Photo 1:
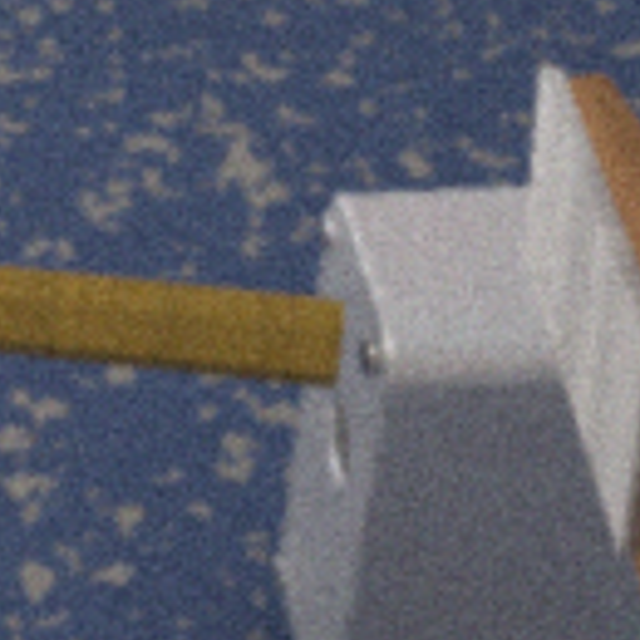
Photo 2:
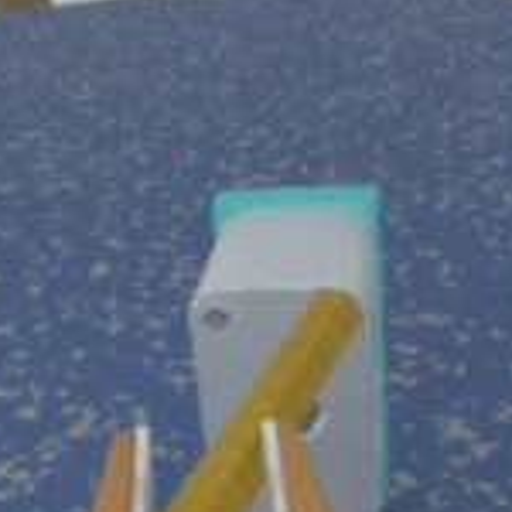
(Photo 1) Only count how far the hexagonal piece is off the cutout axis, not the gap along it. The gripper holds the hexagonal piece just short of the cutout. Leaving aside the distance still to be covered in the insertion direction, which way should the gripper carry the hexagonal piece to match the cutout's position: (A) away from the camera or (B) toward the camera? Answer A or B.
A

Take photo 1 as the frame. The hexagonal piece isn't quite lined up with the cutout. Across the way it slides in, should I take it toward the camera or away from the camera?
away

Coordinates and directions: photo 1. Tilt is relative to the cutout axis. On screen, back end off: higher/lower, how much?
Higher, 9°

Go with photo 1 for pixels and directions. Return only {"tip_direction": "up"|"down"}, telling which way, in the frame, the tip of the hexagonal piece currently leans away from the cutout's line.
{"tip_direction": "down"}

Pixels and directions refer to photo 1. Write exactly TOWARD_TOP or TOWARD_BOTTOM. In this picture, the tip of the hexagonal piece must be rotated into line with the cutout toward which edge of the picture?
TOWARD_TOP

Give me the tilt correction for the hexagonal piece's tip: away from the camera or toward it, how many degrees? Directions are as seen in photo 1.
Away from the camera, 10°

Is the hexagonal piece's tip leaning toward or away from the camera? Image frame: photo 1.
It's leaning toward the camera.

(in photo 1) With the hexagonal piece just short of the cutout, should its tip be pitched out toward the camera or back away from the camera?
Back away from the camera

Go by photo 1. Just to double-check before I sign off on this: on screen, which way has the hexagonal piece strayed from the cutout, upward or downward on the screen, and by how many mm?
Upward, 11.4 mm

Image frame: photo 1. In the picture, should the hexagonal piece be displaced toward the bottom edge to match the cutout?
Yes

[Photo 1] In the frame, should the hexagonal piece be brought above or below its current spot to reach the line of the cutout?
Below
